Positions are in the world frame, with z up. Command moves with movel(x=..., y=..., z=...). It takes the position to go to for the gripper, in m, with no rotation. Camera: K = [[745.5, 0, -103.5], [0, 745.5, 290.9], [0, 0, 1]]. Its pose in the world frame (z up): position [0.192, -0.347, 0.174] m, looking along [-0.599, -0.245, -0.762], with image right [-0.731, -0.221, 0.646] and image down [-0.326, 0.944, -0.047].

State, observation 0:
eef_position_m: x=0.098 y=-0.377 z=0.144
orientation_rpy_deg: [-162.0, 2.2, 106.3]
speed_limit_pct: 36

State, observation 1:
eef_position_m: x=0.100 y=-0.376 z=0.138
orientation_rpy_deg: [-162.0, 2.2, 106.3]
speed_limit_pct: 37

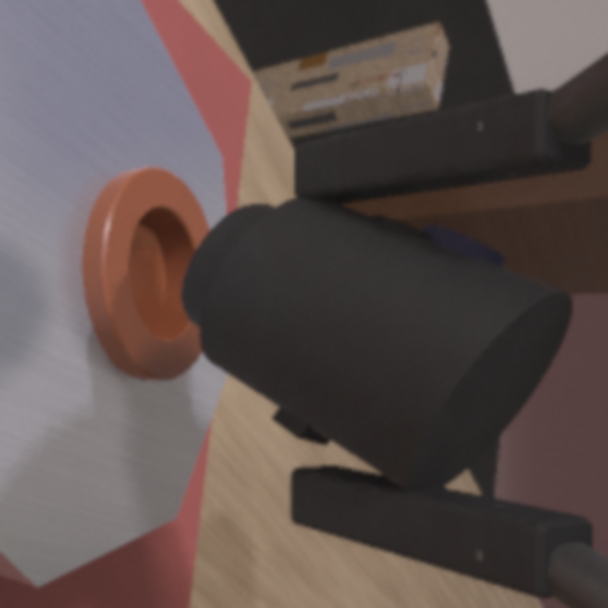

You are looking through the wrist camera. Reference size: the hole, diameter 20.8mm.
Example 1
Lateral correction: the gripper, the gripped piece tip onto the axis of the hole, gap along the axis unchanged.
movel(x=0.090, y=-0.379, z=0.138)
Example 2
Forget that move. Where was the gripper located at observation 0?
x=0.098 y=-0.377 z=0.144
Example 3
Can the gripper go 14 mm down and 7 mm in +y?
movel(x=0.100, y=-0.369, z=0.124)
